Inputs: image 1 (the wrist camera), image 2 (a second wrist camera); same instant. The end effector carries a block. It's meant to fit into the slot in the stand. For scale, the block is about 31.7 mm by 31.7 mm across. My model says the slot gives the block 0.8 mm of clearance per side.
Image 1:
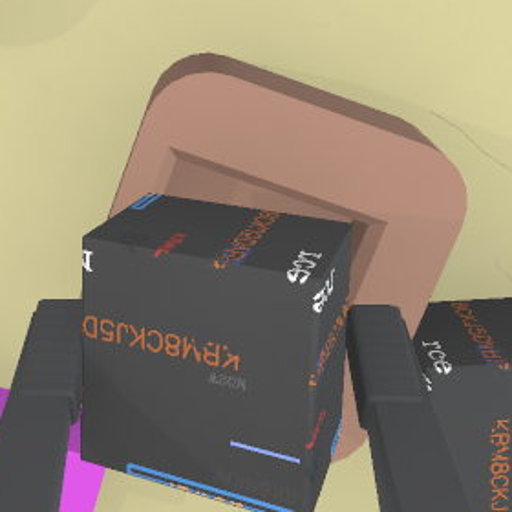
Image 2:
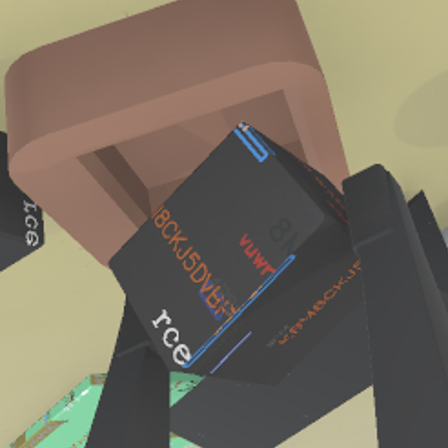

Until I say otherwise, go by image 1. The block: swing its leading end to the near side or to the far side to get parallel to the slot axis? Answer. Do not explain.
Near side
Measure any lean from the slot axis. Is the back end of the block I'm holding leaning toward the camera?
Yes.
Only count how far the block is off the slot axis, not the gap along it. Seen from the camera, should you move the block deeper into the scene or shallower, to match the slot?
Deeper
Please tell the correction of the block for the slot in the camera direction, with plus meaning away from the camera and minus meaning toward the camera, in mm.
+1 mm
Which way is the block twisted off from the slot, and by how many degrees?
Counterclockwise, 19°
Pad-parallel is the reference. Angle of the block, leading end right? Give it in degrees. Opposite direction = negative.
21
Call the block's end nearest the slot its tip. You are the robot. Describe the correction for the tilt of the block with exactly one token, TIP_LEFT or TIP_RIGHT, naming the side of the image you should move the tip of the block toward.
TIP_LEFT
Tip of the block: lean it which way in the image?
Left
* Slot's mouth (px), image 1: (238, 287)
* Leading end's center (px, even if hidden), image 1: (243, 306)
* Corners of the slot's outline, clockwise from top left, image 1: (176, 161), (371, 229), (297, 405), (109, 344)
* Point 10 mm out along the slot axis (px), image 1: (241, 319)
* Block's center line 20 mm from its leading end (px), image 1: (195, 370)
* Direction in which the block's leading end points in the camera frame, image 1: [0.36, -0.11, 0.92]
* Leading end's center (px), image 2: (223, 213)
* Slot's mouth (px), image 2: (213, 172)
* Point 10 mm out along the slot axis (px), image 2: (225, 222)
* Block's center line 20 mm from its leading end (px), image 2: (289, 301)
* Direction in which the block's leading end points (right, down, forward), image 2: [-0.53, -0.56, 0.64]
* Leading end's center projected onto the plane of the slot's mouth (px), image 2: (214, 174)
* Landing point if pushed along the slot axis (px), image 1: (241, 282)
